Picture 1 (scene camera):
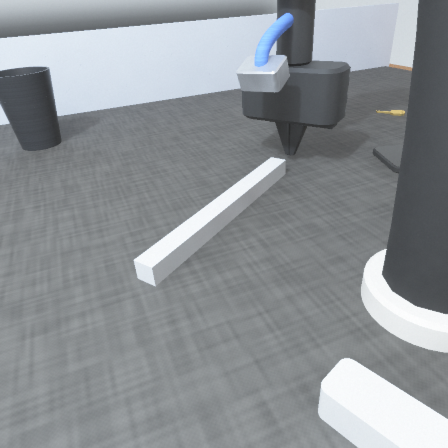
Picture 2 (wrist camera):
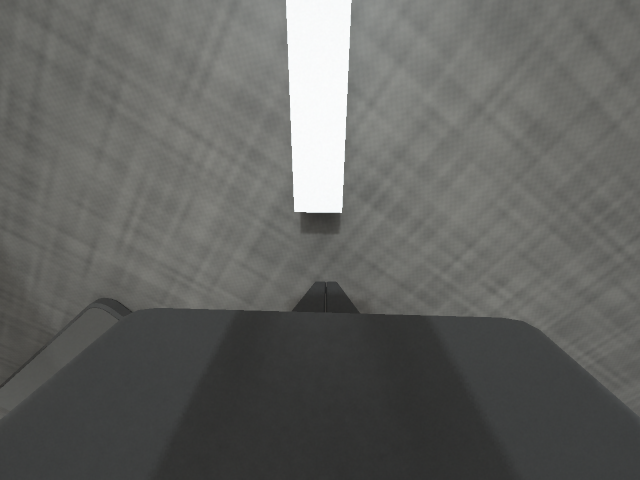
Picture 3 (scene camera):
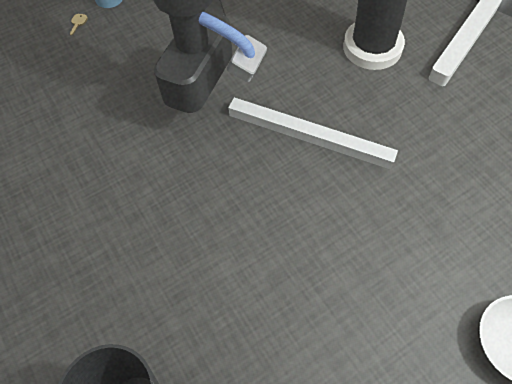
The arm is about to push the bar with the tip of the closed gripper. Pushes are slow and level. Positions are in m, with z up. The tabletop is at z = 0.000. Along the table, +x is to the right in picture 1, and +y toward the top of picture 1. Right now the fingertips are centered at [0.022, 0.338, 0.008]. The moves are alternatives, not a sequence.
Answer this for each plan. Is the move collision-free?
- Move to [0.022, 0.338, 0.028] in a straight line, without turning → Yes
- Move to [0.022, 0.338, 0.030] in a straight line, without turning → Yes
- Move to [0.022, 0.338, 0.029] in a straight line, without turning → Yes
